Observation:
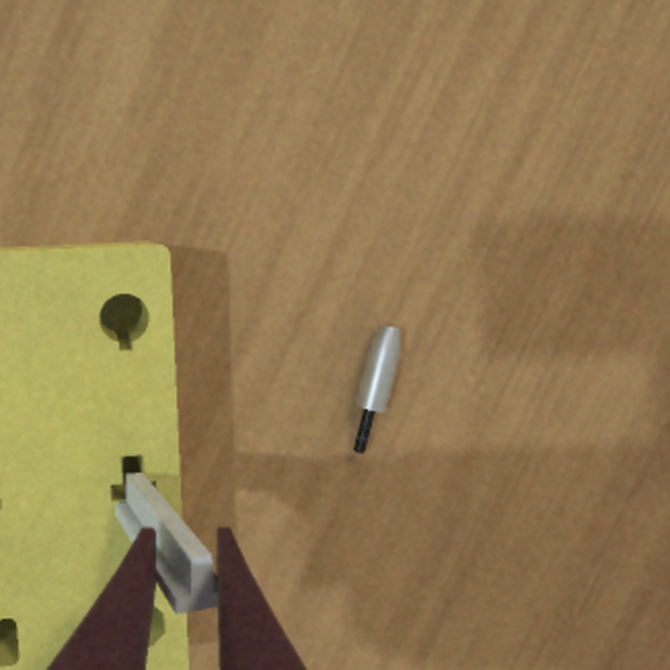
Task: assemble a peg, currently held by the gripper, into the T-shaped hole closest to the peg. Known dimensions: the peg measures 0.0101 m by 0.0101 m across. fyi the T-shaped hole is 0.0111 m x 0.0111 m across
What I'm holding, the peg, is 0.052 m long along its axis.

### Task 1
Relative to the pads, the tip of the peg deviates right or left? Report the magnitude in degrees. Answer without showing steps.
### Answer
Left, 19 degrees
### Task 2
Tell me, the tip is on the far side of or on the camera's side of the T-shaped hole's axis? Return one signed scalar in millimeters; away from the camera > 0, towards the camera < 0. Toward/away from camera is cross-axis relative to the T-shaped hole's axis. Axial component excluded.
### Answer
4
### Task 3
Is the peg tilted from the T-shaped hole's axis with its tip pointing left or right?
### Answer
Left
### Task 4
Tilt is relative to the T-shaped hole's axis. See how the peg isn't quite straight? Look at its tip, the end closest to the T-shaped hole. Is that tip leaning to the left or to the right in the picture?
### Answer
Left
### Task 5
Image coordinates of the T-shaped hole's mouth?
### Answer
(133, 477)
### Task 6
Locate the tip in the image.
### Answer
(134, 492)
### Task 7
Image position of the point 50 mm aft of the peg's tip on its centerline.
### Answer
(197, 577)
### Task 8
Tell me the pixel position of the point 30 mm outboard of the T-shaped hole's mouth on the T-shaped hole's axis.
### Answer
(144, 525)
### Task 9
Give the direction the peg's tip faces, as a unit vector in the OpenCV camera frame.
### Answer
[-0.31, -0.13, 0.94]
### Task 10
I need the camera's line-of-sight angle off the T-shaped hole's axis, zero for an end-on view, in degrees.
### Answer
20 degrees
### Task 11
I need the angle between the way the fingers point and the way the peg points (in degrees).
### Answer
19 degrees
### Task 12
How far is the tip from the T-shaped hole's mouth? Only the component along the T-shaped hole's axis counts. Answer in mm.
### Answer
1 mm
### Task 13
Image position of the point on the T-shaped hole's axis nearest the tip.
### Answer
(133, 479)
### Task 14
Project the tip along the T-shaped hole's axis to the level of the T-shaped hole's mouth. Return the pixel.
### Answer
(134, 491)
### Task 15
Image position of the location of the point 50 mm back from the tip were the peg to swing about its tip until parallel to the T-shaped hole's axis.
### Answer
(156, 589)
